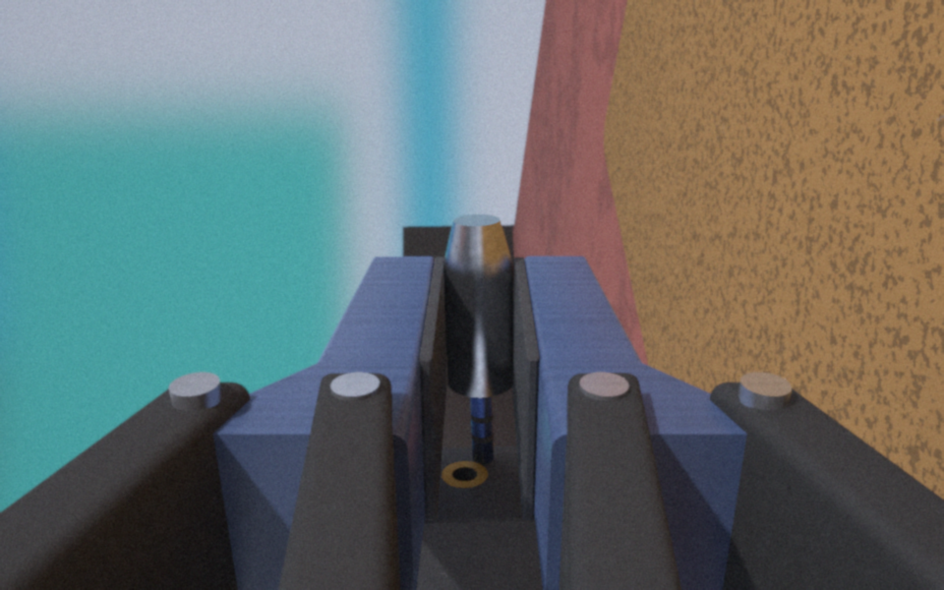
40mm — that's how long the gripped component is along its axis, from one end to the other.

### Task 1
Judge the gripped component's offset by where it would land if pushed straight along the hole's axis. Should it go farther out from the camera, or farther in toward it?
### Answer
Farther in toward the camera, 3.6 mm.
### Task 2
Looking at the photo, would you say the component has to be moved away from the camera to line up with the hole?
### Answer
No
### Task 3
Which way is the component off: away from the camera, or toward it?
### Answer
away
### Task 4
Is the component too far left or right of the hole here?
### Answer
right
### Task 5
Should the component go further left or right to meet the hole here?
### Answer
left
